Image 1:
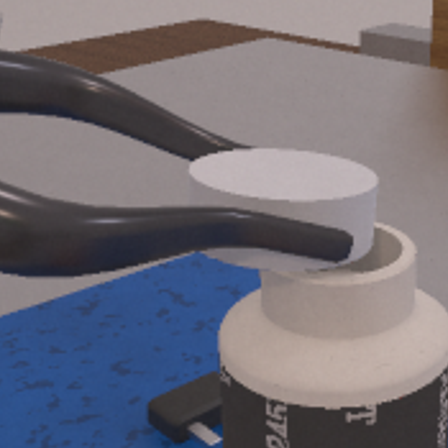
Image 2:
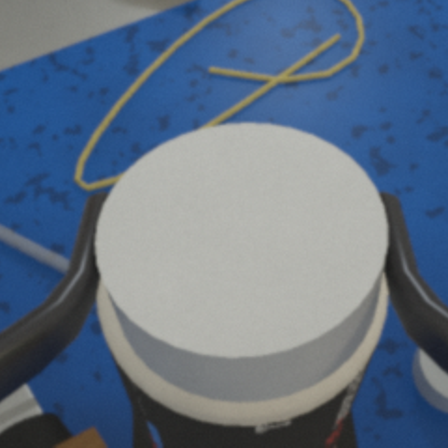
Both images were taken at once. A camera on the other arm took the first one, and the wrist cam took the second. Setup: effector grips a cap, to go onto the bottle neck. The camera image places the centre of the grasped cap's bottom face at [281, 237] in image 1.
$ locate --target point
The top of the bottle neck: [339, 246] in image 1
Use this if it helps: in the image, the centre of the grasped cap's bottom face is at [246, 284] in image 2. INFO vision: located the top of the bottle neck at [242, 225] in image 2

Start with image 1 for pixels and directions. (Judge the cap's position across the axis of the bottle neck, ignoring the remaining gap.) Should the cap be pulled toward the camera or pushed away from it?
pushed
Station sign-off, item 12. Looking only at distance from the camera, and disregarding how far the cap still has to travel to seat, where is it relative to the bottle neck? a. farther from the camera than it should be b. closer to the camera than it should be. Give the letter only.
b
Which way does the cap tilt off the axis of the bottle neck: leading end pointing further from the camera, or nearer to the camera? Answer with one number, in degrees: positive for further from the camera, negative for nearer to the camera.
-4
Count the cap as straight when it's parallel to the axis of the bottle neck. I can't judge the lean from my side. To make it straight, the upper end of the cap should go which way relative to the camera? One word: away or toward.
toward
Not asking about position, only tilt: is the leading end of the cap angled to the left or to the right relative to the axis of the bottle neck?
left
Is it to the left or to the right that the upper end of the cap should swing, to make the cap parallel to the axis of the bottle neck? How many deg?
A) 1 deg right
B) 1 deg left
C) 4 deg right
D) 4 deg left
D
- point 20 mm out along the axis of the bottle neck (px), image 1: [339, 160]
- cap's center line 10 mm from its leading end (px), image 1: [284, 192]
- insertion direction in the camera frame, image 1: [-0.05, 0.93, 0.36]
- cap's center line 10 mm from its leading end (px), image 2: [242, 245]
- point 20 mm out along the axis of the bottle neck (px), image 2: [242, 150]
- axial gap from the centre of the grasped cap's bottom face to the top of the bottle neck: 3.7 mm
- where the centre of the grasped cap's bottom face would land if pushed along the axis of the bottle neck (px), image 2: [246, 295]
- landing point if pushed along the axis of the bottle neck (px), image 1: [281, 253]
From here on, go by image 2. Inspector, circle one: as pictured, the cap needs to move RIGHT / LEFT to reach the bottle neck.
Left
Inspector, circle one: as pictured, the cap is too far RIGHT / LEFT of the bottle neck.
Right
